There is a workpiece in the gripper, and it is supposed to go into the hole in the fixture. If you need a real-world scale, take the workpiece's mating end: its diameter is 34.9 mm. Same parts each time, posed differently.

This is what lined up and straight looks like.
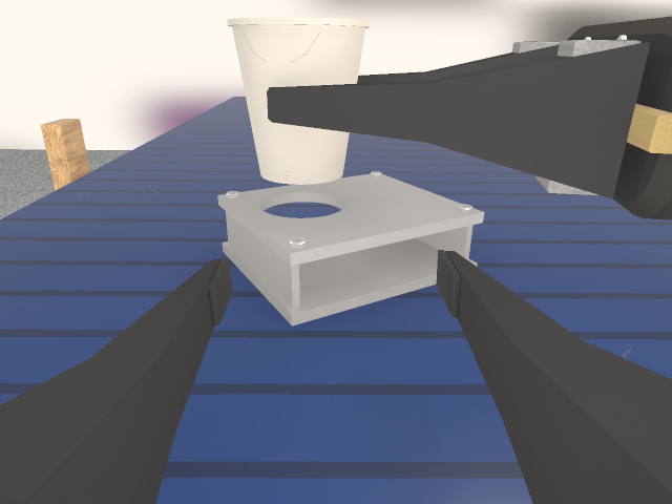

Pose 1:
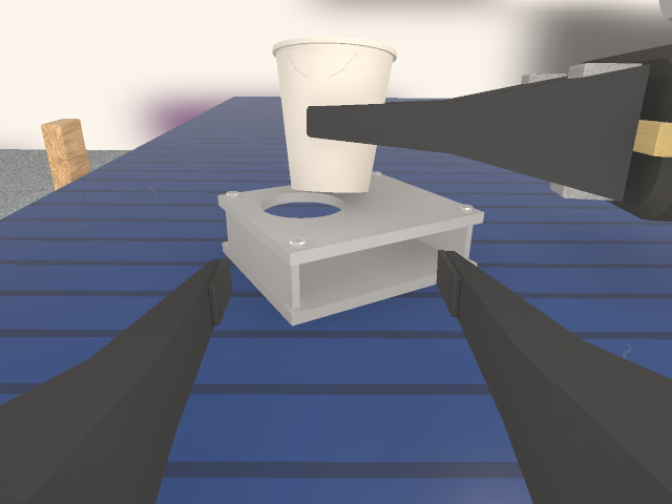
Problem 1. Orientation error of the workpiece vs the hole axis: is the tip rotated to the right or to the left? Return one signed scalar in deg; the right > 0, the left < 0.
-2
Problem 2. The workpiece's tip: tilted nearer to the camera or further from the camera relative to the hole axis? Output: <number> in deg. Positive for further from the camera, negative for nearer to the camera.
-12
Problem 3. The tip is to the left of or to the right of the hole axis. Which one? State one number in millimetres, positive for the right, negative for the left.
12
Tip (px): (330, 189)

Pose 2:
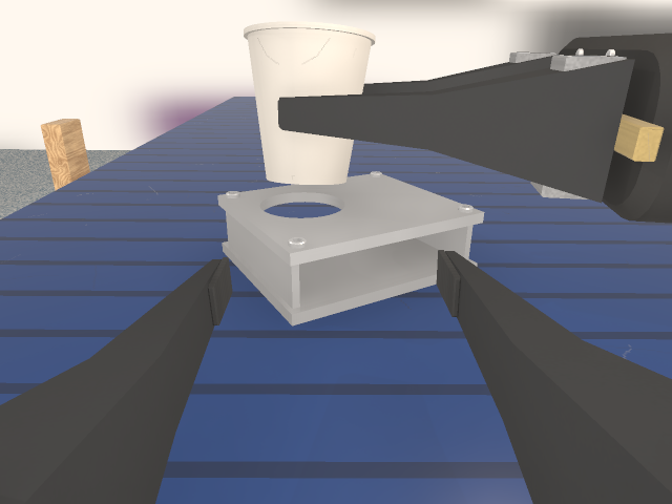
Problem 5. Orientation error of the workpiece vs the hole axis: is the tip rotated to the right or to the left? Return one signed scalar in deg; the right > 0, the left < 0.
-2
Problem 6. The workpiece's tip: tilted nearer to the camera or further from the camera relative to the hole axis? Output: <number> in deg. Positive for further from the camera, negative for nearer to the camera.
-8
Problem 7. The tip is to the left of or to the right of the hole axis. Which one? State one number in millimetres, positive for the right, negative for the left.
2
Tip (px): (306, 180)

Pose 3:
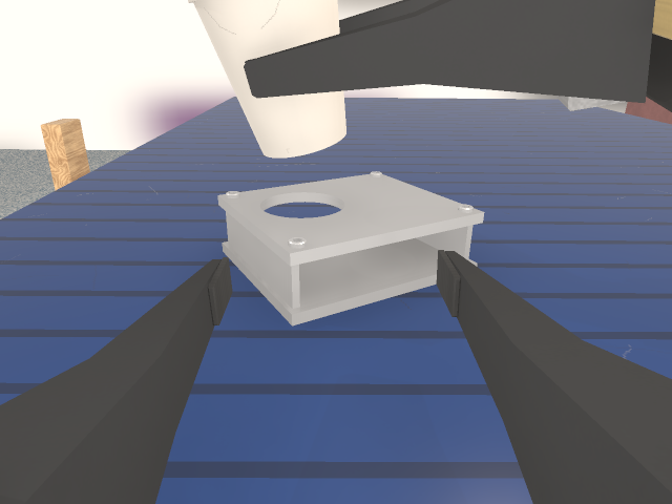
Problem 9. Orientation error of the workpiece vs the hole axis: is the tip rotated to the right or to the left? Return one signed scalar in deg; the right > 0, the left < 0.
13
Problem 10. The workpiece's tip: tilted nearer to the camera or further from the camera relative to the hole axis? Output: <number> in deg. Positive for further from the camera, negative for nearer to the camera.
6
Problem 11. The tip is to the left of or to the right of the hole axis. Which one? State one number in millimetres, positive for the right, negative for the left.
1
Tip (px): (304, 141)

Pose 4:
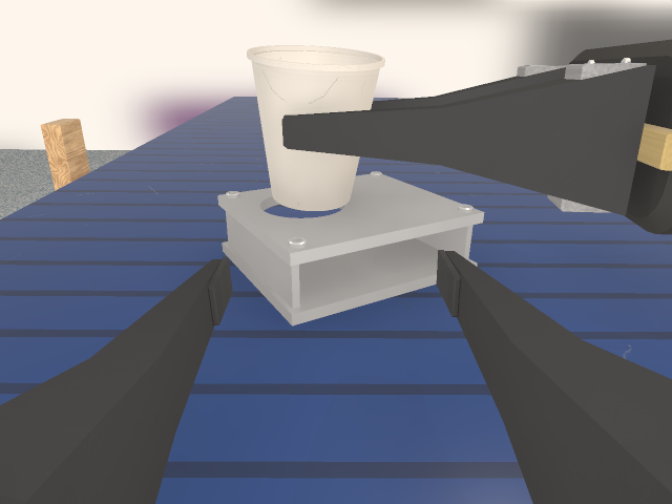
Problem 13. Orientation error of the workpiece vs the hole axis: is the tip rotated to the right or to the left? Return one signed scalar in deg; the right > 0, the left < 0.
-2
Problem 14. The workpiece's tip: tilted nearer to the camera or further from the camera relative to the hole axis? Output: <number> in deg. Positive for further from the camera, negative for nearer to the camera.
6
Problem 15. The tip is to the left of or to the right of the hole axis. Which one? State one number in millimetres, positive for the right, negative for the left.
4
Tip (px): (311, 195)
